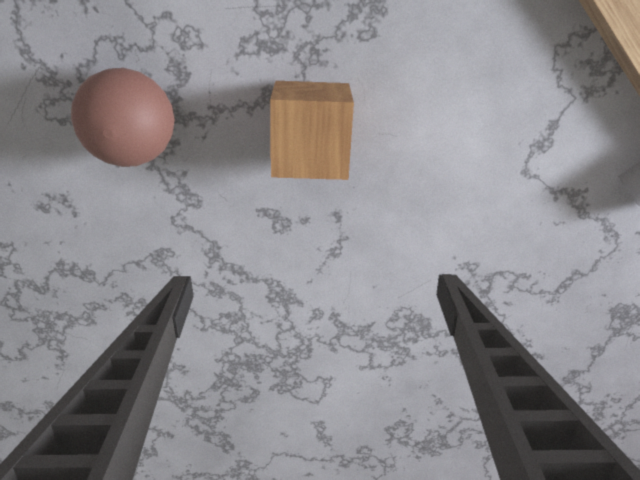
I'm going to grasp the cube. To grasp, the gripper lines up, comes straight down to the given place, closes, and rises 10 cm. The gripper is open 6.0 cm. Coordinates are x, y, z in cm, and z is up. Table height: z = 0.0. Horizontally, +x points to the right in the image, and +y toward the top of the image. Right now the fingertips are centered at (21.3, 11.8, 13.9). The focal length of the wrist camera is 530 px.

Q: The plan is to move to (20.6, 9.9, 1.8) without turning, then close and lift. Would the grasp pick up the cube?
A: No.

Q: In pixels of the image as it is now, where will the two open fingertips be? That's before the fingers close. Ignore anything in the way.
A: (233, 172) and (364, 172)

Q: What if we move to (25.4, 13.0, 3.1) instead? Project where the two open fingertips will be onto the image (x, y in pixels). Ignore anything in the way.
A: (341, 114) and (486, 113)
